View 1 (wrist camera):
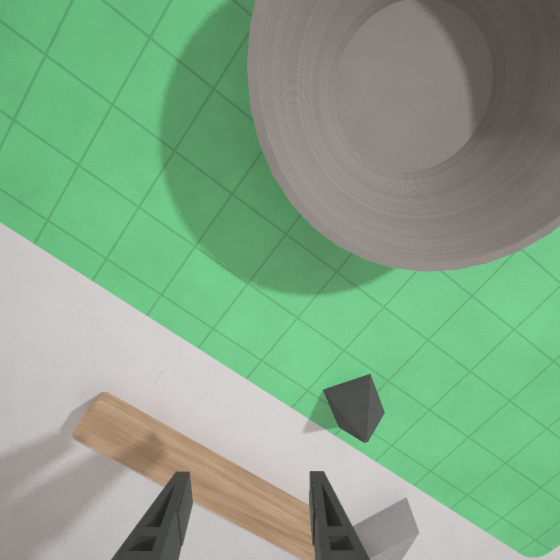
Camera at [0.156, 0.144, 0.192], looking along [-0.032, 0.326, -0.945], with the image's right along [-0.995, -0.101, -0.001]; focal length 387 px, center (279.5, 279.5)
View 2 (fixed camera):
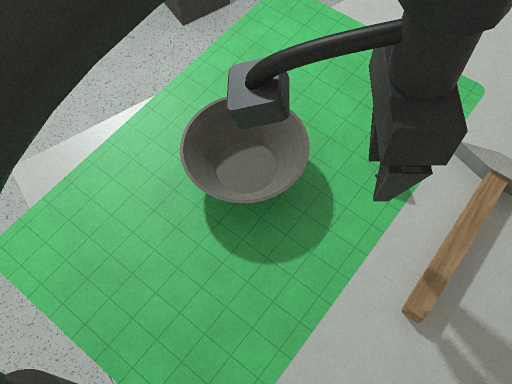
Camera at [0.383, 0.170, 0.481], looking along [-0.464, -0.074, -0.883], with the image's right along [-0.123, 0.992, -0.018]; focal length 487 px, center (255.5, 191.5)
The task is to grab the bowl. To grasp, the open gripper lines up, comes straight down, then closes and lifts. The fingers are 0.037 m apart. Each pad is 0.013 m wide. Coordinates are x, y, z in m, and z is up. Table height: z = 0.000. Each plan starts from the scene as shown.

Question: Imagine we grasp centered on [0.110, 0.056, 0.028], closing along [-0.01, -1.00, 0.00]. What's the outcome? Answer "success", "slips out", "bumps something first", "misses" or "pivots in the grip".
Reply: pivots in the grip

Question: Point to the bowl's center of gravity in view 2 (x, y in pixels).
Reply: [245, 159]

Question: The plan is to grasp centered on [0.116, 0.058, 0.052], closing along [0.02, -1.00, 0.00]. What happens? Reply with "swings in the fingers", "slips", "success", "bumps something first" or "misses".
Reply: misses
